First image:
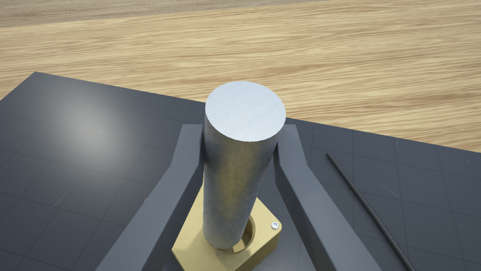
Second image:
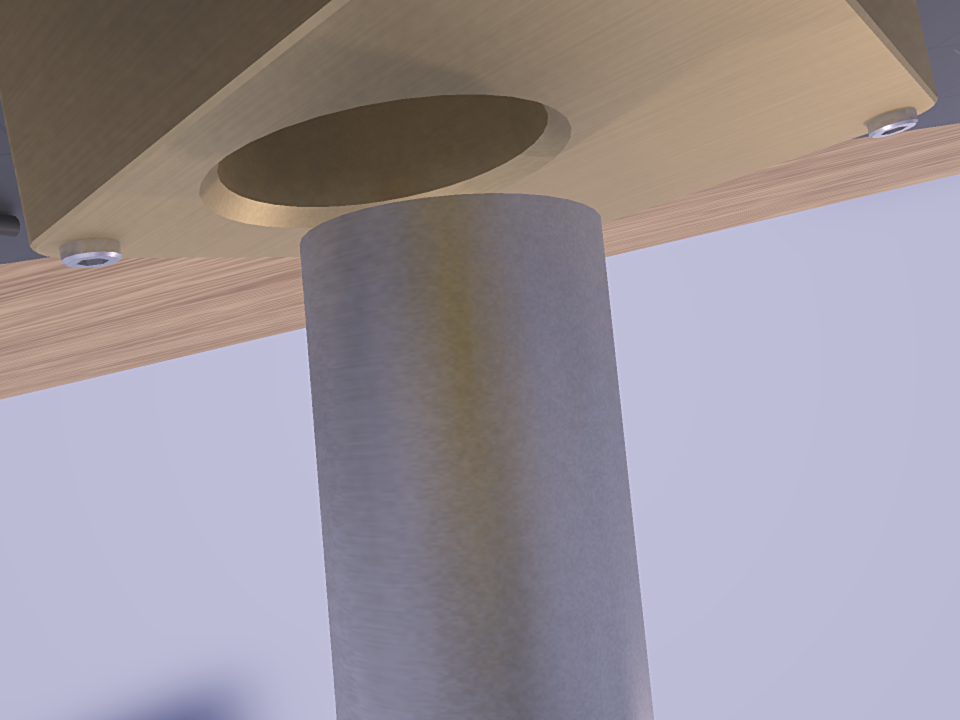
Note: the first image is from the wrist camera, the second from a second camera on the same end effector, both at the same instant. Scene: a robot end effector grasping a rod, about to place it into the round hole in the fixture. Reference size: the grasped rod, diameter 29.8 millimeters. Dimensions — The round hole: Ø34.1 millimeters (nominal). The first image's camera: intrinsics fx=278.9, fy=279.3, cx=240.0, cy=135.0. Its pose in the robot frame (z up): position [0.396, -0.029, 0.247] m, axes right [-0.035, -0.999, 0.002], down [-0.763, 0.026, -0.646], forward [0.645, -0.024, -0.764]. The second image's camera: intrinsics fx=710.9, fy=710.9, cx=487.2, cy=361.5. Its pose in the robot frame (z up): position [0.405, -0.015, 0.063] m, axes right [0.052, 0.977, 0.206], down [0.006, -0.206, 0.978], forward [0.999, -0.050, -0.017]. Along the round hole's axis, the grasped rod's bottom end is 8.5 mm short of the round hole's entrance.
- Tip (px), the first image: [223, 227]
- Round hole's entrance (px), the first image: [230, 228]
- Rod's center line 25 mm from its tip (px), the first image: [225, 214]
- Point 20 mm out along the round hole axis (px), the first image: [229, 217]
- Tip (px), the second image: [452, 239]
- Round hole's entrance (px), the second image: [392, 175]
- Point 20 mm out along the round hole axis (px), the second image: [431, 361]
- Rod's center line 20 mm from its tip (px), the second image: [470, 438]
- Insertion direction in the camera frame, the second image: [-0.21, -0.98, 0.02]
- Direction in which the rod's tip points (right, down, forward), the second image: [-0.09, -0.99, 0.06]
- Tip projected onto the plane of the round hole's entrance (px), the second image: [435, 157]
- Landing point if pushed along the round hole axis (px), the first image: [223, 232]
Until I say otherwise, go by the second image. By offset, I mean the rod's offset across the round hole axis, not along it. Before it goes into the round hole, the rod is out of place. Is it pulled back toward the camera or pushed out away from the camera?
Pulled back
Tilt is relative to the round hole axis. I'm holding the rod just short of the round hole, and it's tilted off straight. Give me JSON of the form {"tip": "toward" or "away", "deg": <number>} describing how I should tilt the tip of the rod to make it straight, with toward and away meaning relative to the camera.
{"tip": "toward", "deg": 2}
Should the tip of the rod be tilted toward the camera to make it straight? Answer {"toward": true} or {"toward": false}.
{"toward": true}
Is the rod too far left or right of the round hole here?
right
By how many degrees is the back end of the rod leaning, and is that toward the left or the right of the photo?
7°, toward the left.
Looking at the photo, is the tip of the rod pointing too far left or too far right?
It's pointing too far right.
